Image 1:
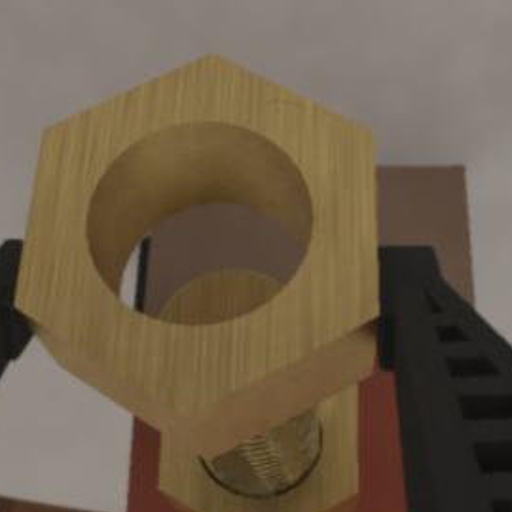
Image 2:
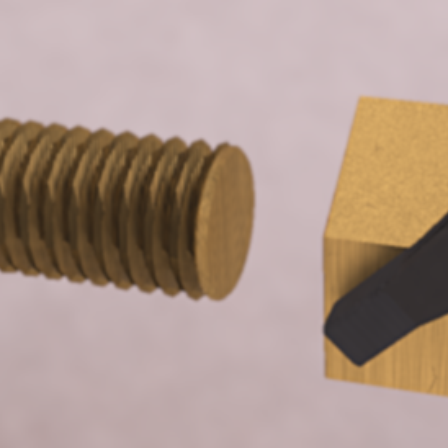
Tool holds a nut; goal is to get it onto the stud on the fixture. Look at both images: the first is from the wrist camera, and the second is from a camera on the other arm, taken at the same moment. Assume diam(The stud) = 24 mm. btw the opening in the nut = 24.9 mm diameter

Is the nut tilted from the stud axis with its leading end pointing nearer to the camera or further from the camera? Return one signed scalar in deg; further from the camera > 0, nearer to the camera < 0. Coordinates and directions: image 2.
0.0

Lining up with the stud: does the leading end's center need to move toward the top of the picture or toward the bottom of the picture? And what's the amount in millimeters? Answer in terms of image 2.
down, 0.1 mm
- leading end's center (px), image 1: (217, 290)
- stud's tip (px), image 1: (231, 340)
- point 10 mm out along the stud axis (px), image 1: (225, 315)
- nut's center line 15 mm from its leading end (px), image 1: (204, 239)
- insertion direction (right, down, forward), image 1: [0.00, 0.60, 0.80]
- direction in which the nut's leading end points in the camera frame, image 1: [0.00, 0.60, 0.80]
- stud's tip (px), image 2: (232, 224)
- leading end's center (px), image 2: (357, 239)
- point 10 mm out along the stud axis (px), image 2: (297, 232)
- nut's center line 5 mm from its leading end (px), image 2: (391, 243)
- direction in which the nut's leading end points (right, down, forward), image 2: [-0.97, -0.14, 0.21]
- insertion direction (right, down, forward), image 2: [-0.97, -0.14, 0.21]
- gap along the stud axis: 19.0 mm
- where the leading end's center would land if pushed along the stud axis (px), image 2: (232, 223)
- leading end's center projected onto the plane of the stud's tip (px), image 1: (231, 340)
